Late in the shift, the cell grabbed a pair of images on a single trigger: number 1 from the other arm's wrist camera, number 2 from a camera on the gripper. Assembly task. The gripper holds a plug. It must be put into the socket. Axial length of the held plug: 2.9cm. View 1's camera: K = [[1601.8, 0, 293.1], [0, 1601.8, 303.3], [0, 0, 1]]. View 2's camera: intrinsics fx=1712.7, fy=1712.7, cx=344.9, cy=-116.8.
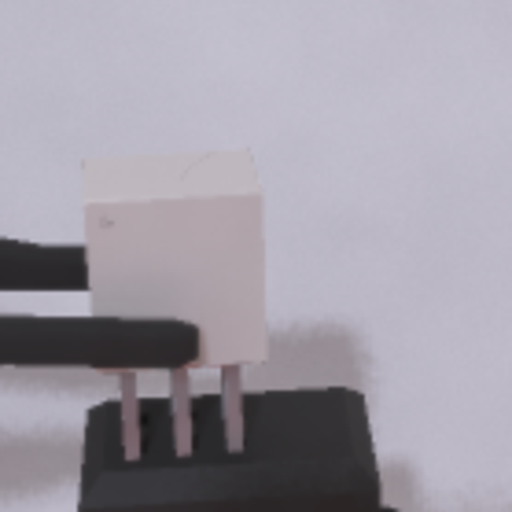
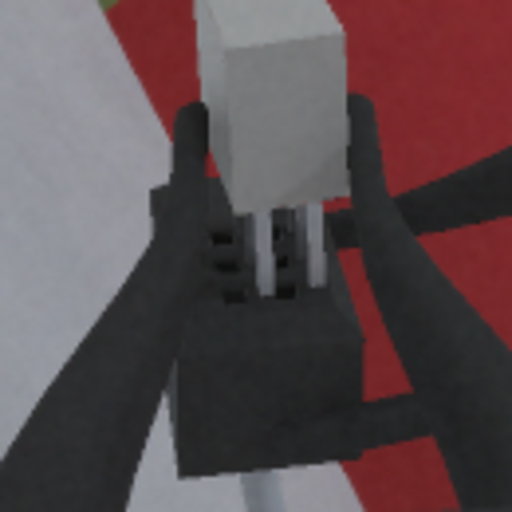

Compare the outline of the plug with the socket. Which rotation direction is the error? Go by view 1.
Counterclockwise

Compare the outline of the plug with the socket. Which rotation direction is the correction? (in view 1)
Clockwise

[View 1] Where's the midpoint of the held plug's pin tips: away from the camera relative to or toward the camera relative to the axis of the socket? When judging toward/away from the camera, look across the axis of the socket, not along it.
toward

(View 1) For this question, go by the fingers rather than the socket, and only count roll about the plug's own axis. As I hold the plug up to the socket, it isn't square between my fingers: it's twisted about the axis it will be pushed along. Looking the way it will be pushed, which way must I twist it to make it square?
Clockwise

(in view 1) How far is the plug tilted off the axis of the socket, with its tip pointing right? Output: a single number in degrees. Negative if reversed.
-1

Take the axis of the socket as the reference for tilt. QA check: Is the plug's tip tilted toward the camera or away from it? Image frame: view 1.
The tip is tilted 3° toward the camera.

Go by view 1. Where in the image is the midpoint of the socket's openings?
[185, 428]

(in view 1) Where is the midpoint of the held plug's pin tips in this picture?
[182, 438]

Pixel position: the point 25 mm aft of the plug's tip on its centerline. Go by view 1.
[171, 209]

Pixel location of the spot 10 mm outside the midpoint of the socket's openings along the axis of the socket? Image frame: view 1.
[178, 344]

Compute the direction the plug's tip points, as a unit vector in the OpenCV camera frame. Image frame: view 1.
[0.01, 0.90, 0.43]

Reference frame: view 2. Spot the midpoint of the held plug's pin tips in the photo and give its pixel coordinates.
[279, 258]

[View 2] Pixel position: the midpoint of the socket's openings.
[253, 263]

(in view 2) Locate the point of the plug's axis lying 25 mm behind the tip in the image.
[267, 35]

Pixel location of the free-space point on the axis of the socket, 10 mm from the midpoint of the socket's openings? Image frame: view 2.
[253, 177]

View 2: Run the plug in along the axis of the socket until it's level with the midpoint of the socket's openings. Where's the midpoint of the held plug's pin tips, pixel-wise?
[279, 262]

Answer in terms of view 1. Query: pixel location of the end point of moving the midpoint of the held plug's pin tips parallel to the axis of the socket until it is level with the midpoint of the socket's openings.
[182, 442]
